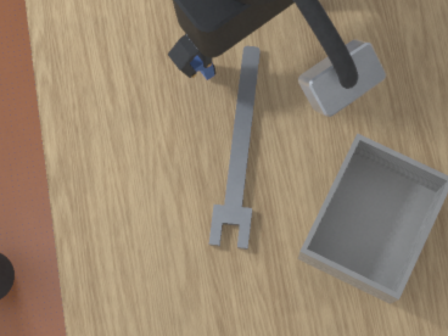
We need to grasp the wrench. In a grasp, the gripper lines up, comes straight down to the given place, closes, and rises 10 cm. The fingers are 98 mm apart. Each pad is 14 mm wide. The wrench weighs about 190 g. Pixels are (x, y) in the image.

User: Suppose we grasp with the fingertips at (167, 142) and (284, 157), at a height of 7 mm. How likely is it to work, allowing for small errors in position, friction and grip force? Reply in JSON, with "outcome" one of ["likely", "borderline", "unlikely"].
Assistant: {"outcome": "borderline"}
